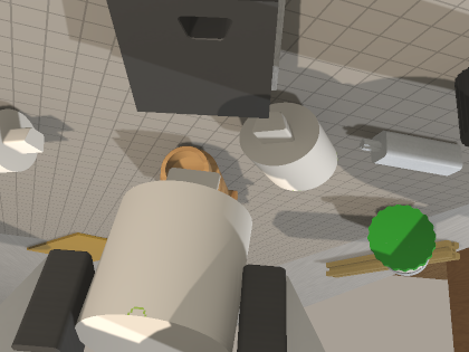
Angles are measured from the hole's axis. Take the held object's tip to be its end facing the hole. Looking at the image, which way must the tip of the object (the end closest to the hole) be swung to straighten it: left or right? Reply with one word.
left

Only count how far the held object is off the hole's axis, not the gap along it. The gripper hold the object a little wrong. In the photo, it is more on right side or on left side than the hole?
Right side

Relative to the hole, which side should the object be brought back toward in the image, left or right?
Left

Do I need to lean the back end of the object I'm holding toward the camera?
No.

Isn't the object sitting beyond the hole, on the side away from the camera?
Yes

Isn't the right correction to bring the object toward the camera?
Yes
